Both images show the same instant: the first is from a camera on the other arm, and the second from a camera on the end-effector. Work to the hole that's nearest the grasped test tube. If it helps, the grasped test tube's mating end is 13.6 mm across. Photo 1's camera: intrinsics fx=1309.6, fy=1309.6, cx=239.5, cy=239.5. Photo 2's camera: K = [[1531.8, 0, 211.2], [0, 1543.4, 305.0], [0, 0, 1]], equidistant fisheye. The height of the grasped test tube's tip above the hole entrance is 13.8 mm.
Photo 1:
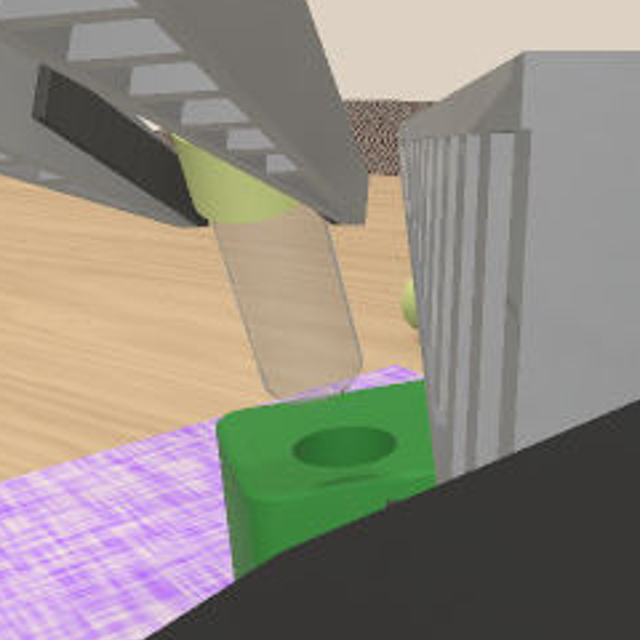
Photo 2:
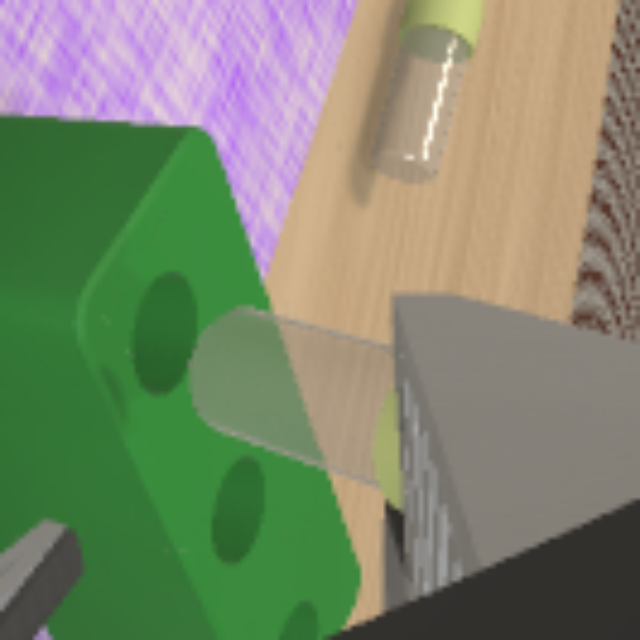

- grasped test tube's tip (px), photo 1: (313, 373)
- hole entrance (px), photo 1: (344, 446)
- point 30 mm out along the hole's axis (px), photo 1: (323, 237)
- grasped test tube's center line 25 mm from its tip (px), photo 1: (267, 215)
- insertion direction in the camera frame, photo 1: [0.11, 0.97, 0.22]
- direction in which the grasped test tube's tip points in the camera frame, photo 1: [0.25, 0.82, 0.52]
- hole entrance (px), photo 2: (165, 334)
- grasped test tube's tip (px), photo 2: (232, 368)
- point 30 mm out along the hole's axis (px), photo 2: (403, 369)
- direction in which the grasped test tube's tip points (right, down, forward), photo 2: [-0.64, -0.17, 0.75]
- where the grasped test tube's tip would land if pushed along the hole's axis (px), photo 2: (125, 351)
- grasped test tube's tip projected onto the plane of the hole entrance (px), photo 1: (323, 471)
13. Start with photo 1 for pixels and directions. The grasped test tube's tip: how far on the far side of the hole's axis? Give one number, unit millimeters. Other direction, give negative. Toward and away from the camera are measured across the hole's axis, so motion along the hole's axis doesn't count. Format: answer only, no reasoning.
-8
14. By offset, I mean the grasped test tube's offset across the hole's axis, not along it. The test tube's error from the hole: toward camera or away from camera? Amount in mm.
Toward camera, 8 mm.
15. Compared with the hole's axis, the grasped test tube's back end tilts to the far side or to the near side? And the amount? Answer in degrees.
near side, 19.1 degrees
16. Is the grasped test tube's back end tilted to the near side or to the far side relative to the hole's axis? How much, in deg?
near side, 19.1 degrees
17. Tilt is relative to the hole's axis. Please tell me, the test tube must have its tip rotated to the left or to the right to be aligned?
To the left.
